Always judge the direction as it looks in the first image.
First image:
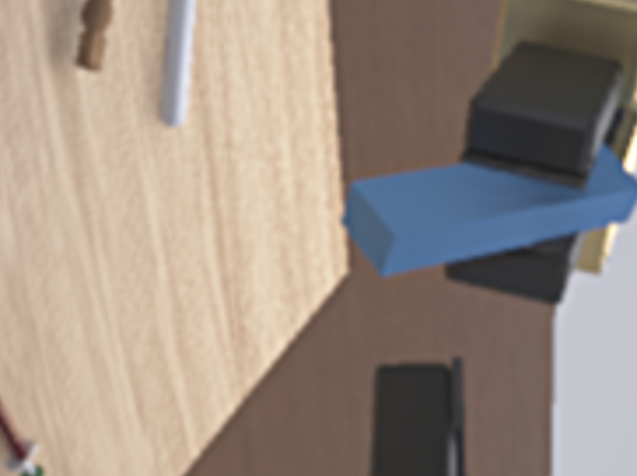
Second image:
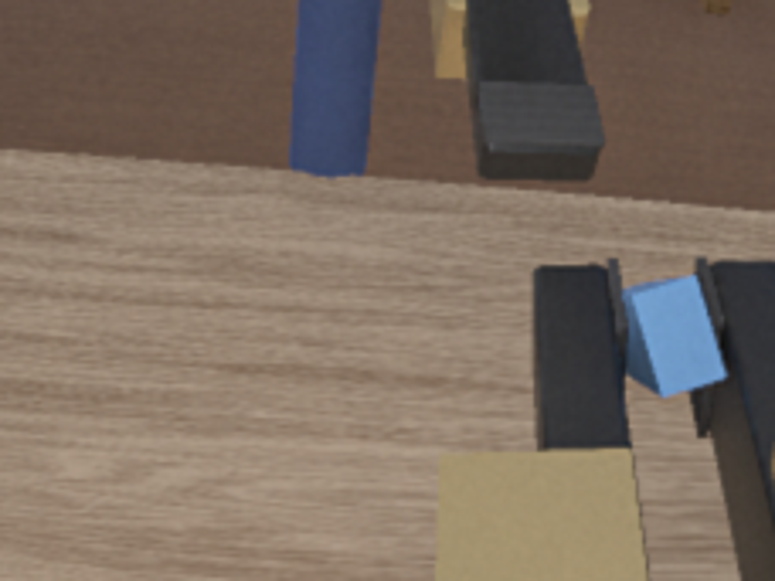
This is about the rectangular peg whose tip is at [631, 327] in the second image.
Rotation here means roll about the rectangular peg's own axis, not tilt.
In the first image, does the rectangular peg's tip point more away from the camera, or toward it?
Toward
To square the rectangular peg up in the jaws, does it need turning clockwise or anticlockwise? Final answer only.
Anticlockwise
